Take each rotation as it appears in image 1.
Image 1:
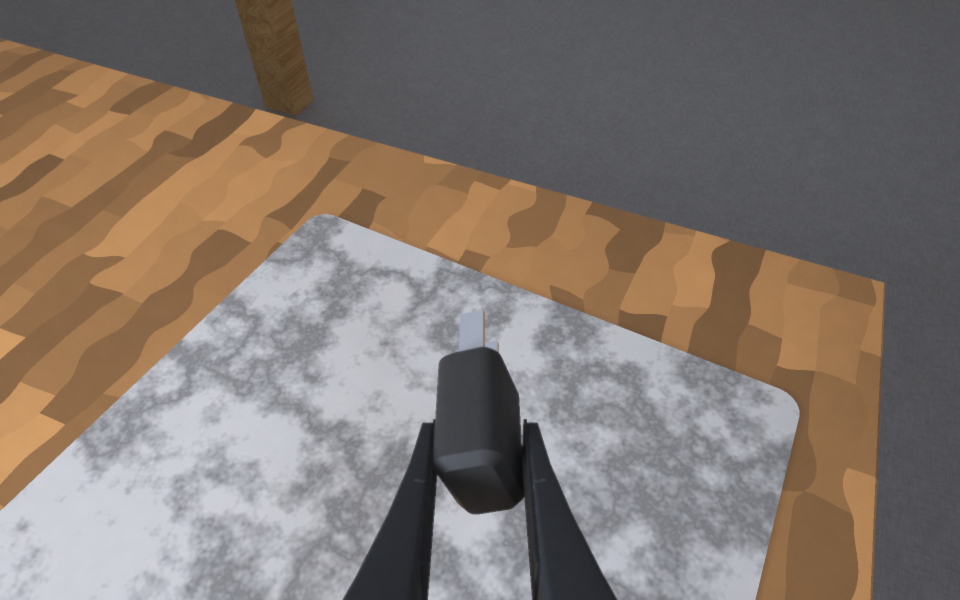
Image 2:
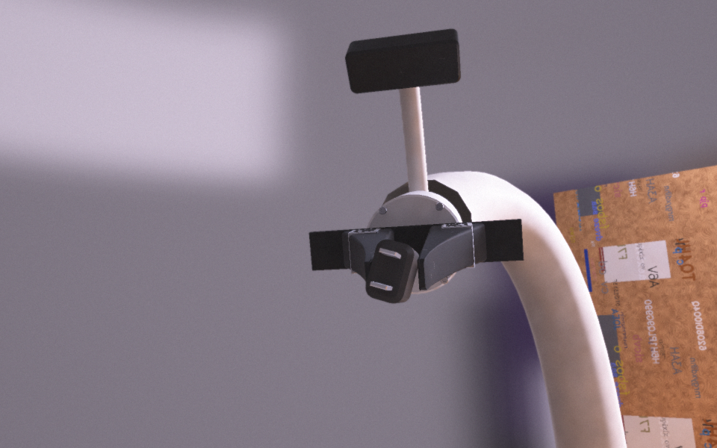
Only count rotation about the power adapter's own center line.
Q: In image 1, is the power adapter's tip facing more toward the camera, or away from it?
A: away
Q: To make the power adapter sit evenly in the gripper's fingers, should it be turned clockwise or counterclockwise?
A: clockwise
